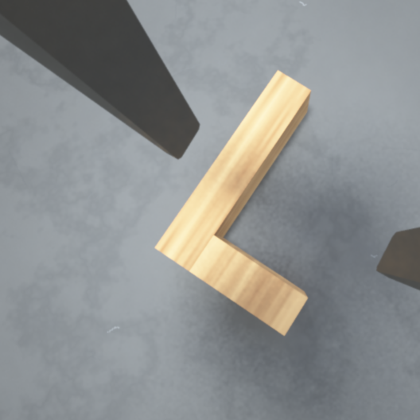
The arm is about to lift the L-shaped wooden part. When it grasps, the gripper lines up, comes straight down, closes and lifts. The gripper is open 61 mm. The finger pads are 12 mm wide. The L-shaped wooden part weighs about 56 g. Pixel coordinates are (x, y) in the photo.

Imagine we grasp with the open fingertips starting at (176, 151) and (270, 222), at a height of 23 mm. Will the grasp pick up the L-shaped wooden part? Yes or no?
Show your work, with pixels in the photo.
Way in: clear.
The fingers overlap it by 6 mm from their tips.
Width at the pads: 20 mm
Once gripped, the pads press on it head-on.
Weight: about 56 g
Center of mass: (242, 207), 13 mm horizontally from the middle of where it's gripped
The pads can hold that.
Answer: Yes
